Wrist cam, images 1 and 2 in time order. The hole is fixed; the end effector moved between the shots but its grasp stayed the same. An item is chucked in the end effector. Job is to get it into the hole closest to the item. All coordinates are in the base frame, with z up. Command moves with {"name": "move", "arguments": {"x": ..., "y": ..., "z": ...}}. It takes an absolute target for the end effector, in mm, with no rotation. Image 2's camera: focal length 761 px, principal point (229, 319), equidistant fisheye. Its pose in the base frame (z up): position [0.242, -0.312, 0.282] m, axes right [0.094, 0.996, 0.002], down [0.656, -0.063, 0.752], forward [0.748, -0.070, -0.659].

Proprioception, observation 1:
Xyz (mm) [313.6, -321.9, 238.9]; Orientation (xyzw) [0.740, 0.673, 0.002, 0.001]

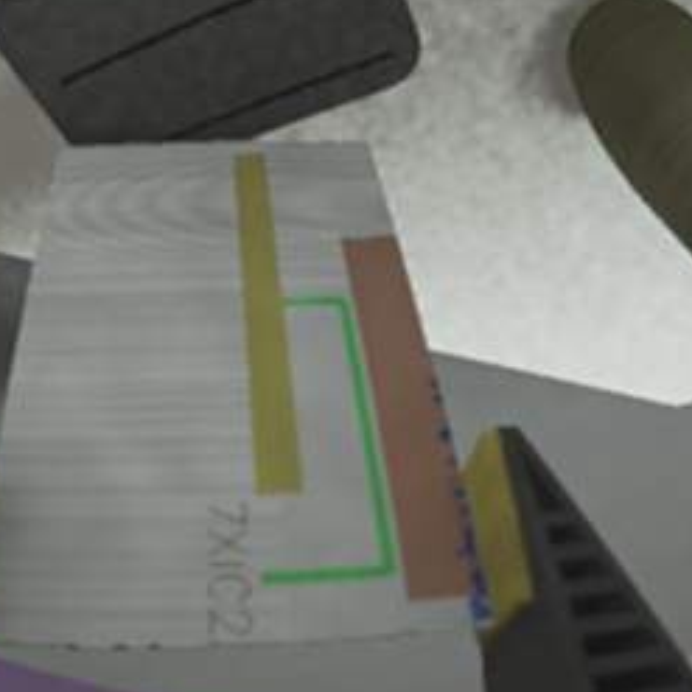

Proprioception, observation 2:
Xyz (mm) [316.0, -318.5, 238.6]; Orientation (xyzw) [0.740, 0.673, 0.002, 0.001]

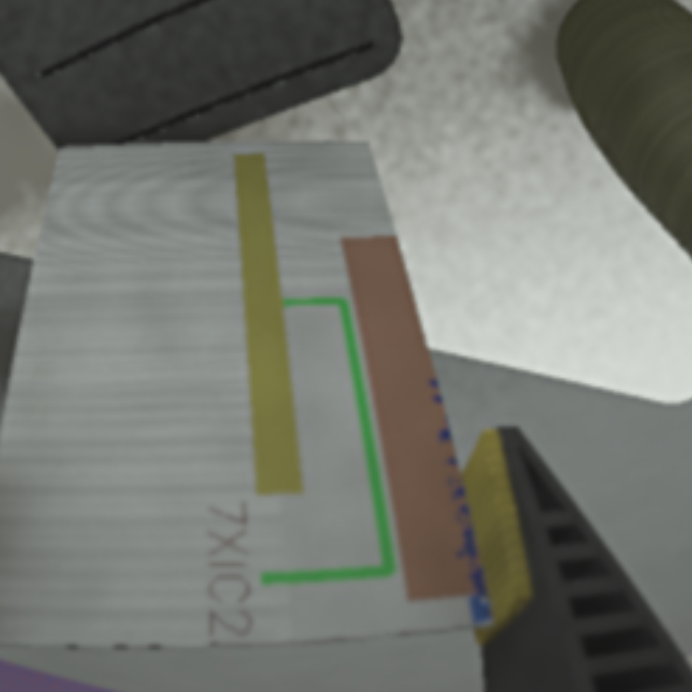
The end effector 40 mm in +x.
{"name": "move", "arguments": {"x": 356.0, "y": -318.5, "z": 238.6}}
